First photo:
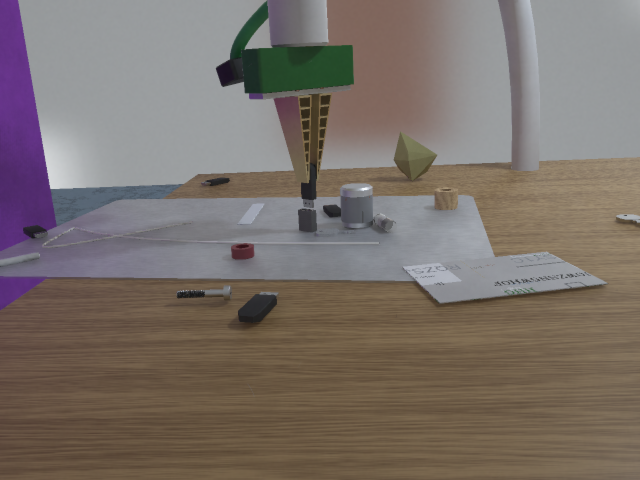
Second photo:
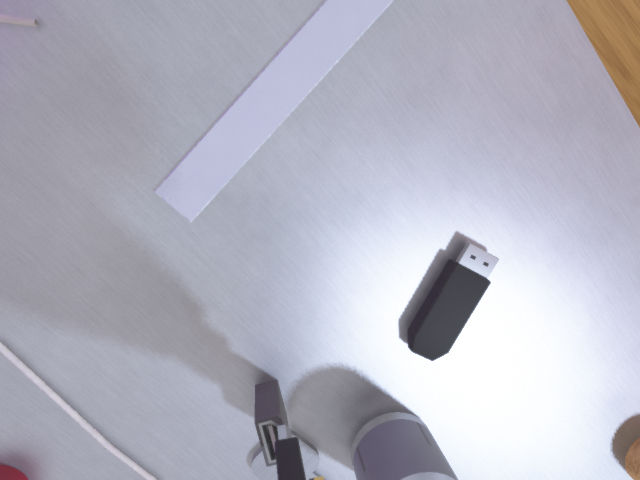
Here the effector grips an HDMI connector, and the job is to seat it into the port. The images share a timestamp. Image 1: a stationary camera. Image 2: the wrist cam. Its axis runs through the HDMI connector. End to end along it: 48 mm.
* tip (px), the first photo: (309, 207)
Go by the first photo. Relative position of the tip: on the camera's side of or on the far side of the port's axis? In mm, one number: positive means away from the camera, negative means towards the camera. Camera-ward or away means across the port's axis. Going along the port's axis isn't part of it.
3.1
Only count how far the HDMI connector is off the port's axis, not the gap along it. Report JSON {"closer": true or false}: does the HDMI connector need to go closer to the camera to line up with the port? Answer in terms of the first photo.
{"closer": true}
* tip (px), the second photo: (285, 442)
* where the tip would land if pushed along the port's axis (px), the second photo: (284, 438)
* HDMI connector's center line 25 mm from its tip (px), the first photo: (308, 184)
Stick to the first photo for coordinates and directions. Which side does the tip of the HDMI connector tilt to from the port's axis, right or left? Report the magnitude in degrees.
left, 1.0°
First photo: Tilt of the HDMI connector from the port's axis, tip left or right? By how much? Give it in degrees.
left, 1.0°
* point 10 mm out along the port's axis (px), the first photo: (306, 200)
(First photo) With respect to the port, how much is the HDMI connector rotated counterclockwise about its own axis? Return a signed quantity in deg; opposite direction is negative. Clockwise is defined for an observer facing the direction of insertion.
-8.0
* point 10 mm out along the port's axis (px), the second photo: (274, 461)
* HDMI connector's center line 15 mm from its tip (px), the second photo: (290, 474)
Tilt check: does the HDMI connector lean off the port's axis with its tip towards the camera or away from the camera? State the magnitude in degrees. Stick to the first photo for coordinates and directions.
towards, 1.9°
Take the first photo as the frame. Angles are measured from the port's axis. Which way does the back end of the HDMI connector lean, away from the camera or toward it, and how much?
Away from the camera, 1.9 degrees.
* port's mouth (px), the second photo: (273, 441)
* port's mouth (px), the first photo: (306, 210)
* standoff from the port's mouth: 2.3 mm
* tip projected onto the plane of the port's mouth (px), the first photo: (309, 209)
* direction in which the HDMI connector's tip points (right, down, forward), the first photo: [0.03, 0.97, 0.24]
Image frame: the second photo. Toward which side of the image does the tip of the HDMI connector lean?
Left
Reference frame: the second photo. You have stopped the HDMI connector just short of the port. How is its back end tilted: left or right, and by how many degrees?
Right, 2.0°
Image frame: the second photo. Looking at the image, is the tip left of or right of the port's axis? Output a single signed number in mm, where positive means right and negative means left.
4.0
